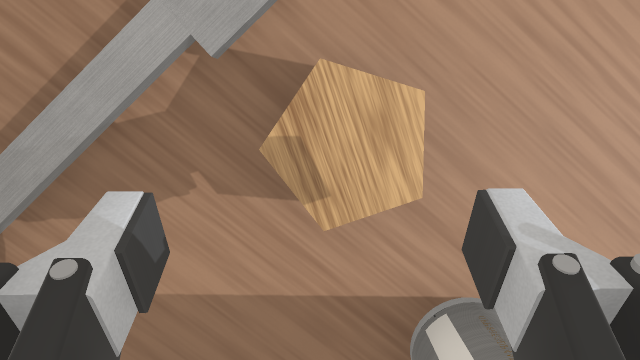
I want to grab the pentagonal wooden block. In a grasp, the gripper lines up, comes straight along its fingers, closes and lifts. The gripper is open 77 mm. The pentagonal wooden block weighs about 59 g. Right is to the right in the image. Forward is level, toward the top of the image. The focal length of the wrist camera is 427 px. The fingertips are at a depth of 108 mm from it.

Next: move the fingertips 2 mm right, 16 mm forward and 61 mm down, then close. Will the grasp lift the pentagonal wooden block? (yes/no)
yes

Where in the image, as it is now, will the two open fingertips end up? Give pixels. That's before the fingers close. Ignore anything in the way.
(220, 136) and (420, 134)

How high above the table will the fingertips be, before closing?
24 mm

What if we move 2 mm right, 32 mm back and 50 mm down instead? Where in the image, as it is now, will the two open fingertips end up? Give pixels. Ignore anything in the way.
(220, 265) and (422, 263)

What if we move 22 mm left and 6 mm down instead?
(89, 216) and (379, 213)

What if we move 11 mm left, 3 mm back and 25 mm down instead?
(156, 207) and (404, 205)

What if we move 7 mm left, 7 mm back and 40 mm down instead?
(184, 208) and (407, 206)

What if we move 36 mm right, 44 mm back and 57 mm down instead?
(310, 286) and (500, 284)
